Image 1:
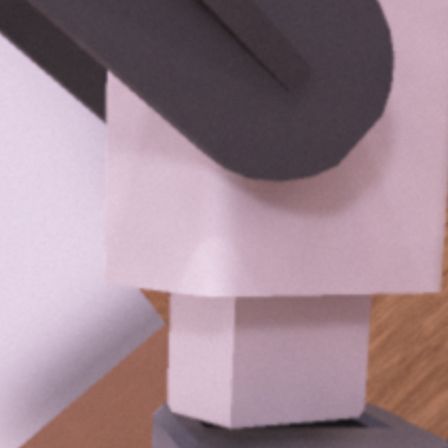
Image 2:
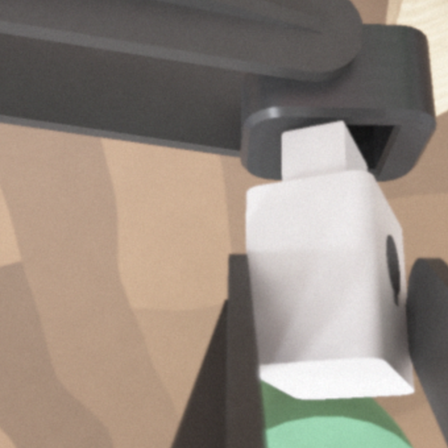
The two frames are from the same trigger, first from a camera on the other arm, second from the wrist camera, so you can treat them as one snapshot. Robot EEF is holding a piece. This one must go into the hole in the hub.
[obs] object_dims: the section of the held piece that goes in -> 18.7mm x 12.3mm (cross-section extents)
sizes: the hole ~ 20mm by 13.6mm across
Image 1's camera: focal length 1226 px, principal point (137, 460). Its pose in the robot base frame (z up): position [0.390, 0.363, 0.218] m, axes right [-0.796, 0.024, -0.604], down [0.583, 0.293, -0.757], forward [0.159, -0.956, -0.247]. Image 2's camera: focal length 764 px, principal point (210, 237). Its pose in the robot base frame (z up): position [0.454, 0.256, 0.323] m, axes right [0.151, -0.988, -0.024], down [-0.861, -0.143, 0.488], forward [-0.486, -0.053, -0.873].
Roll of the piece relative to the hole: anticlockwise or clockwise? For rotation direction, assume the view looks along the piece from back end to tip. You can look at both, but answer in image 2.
anticlockwise
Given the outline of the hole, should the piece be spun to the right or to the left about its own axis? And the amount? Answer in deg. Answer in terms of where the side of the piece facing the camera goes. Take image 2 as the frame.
right, 24°
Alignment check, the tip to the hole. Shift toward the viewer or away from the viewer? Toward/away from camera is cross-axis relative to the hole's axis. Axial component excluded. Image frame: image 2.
away
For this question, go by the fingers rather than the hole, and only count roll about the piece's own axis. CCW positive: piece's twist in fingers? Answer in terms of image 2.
+24°
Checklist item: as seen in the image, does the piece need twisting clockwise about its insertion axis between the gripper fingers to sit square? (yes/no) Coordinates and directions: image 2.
Yes
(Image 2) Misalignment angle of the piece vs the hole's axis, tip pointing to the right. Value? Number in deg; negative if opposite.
0
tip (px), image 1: (265, 414)
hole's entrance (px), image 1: (284, 416)
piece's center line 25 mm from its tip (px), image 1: (275, 191)
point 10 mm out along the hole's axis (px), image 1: (288, 333)
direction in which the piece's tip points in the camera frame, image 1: [-0.02, 0.98, 0.20]
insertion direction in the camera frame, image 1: [-0.02, 0.98, 0.20]
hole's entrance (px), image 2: (352, 151)
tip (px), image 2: (325, 147)
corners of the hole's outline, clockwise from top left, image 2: (326, 126), (396, 127), (375, 173), (313, 172)
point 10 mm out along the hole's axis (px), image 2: (354, 195)
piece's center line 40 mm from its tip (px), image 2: (332, 340)
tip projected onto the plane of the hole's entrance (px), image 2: (325, 141)
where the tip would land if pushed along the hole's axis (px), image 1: (264, 425)
